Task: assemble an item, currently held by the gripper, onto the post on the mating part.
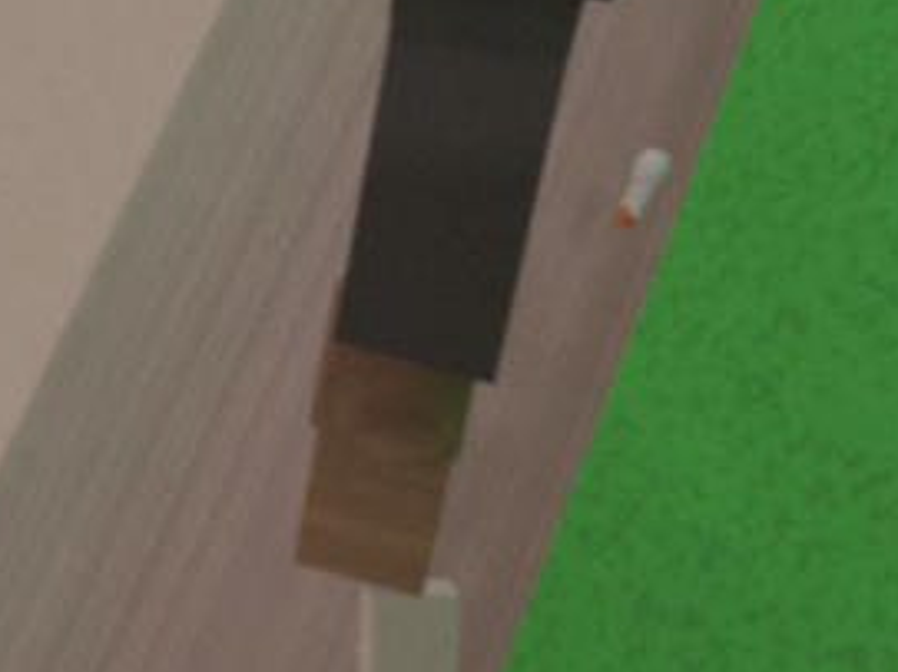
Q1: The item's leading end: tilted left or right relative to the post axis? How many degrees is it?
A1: Left, 9°
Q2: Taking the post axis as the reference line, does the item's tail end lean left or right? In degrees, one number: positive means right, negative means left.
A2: 9
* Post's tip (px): [409, 587]
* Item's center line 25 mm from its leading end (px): [390, 399]
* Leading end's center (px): [357, 562]
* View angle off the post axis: 65°
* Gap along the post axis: 3.2 mm
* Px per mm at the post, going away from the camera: 3.3
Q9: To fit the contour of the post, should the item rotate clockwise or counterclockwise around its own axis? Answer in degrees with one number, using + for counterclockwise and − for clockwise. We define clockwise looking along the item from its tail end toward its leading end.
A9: 18
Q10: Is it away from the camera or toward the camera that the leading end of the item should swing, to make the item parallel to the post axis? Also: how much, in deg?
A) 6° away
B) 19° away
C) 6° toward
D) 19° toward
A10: C
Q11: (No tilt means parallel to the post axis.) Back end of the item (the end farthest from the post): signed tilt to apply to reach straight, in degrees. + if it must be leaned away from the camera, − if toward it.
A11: 6°
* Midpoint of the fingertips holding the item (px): [421, 327]
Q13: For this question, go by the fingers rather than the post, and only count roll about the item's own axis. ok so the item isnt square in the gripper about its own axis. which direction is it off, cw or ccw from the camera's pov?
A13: ccw
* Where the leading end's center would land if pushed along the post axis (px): [356, 585]
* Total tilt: 11°
